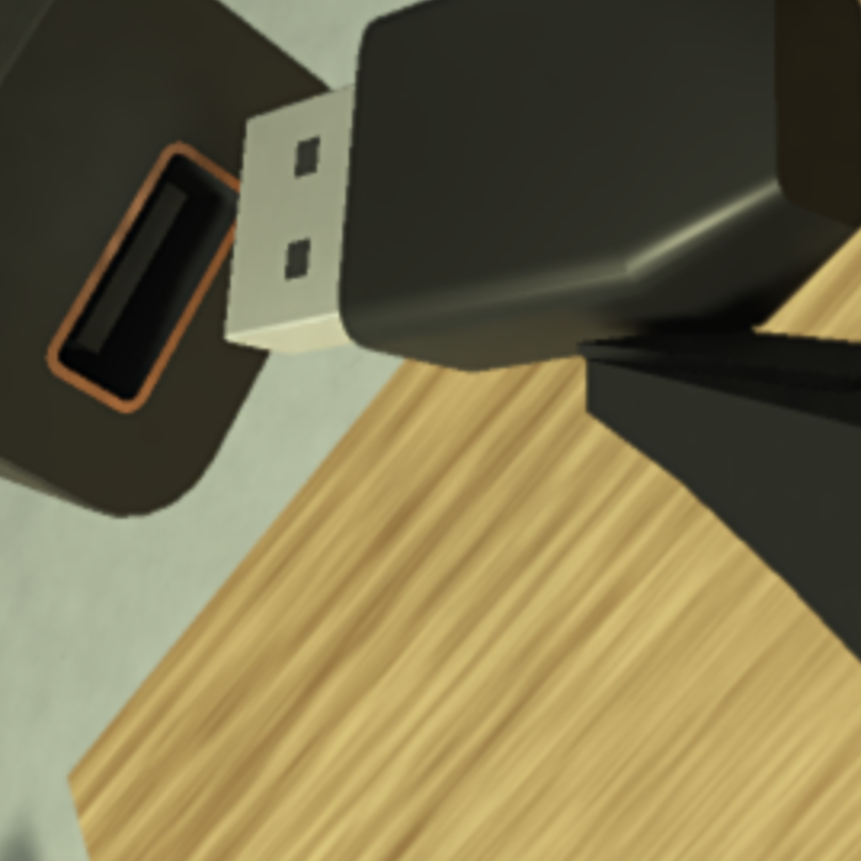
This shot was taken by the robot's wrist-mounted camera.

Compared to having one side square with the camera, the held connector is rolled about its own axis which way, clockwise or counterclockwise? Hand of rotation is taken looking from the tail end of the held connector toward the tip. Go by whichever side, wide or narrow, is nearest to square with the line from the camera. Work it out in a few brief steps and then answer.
Across its tip, its midline runs from (257, 348) to (279, 128)
Square to the camera, that would run from (296, 346) to (240, 125)
So it's rolled about 24° clockwise
Answer: clockwise
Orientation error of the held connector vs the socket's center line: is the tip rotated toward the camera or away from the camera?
toward
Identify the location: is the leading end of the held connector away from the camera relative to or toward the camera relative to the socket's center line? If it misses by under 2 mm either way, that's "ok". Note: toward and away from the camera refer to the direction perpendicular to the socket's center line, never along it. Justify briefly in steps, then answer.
Tip at (268, 235), socket at (153, 275)
Gap along the axis ≈ 4.5 mm
Pushed straight in, it lands at (224, 231)
Its miss has a component of 63.7 px away from the camera
Scale that way ≈ 16.61 px/mm
Offset = 63.7 / 16.61 = 3.8 mm
Answer: away
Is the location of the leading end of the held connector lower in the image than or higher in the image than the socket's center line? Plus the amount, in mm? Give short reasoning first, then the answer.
Tip at (268, 235), socket at (153, 275)
Gap along the axis ≈ 4.5 mm
Pushed straight in, it lands at (224, 231)
Its miss has a component of 52.1 px up in the image
Scale that way ≈ 18.72 px/mm
Offset = 52.1 / 18.72 = 2.8 mm
Answer: higher, 2.8 mm
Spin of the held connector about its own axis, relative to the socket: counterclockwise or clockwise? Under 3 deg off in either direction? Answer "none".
counterclockwise
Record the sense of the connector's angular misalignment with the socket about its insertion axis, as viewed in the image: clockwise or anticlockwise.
anticlockwise
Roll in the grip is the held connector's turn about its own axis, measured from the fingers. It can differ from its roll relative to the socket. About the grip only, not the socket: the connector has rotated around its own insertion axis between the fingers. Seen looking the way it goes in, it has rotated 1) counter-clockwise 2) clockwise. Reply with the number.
2
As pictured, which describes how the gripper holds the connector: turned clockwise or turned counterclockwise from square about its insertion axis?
It's held turned clockwise from square.
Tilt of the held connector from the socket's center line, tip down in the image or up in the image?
down
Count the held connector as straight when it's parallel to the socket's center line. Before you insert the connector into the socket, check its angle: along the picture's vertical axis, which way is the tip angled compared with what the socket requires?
Down
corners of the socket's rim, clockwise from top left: (175, 147), (247, 198), (131, 406), (51, 360)
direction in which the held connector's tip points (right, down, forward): [-0.74, 0.21, 0.64]
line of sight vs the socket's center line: 28 deg
